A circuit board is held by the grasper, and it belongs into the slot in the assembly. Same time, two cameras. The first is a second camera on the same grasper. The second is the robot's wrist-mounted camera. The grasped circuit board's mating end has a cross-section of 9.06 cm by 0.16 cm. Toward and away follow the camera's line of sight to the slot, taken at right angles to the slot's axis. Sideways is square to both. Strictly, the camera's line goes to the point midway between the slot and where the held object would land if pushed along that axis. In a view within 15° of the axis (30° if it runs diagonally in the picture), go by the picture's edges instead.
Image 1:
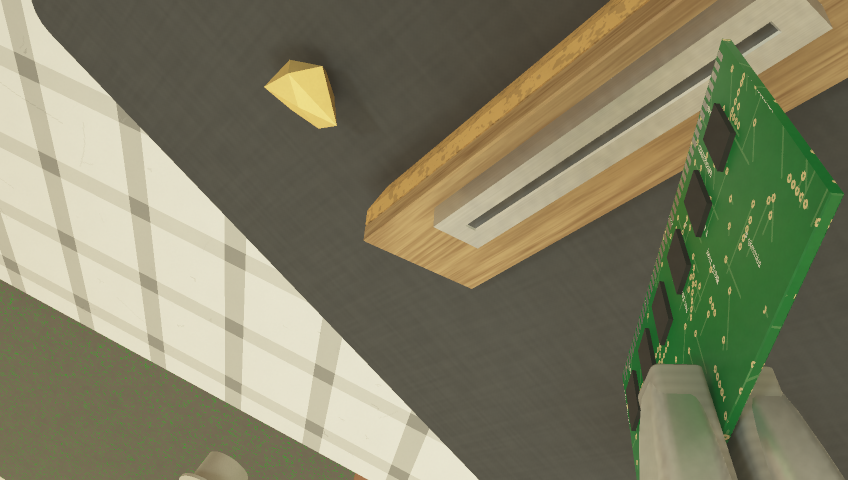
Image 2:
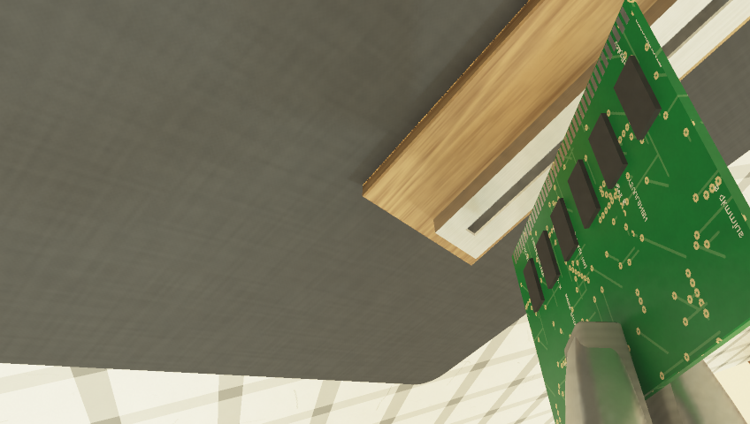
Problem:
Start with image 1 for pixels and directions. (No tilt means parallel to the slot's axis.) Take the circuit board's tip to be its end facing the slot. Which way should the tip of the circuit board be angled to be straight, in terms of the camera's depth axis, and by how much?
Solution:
Toward the camera, 21.5°
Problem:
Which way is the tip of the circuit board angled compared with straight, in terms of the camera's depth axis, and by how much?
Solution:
Away from the camera, 21.5°
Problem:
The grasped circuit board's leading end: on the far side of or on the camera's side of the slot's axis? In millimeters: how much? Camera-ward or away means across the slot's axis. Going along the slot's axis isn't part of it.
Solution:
7 mm to the far side
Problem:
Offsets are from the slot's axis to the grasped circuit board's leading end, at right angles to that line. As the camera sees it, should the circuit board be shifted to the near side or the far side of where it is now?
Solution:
the near side
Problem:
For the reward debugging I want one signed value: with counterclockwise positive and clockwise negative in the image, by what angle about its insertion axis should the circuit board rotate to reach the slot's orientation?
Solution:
-37.4°
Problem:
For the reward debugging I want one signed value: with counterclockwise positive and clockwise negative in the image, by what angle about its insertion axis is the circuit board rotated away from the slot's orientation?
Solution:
37.4°
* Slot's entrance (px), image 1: [593, 147]
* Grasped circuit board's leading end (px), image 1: [666, 235]
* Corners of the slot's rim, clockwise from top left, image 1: [469, 224], [766, 26], [774, 34], [477, 228]
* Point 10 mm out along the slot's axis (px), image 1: [597, 178]
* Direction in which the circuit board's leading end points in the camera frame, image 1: [0.14, -0.57, 0.81]
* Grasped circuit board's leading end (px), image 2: [556, 161]
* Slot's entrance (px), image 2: [586, 126]
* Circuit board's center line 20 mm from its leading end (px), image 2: [580, 231]
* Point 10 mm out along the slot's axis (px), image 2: [597, 143]
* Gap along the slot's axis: 24 mm
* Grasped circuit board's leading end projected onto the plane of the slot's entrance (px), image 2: [533, 117]
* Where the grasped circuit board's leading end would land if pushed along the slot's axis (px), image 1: [652, 156]
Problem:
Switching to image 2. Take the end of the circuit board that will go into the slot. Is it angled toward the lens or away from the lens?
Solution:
Toward the lens
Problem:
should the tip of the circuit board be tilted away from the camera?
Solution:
yes
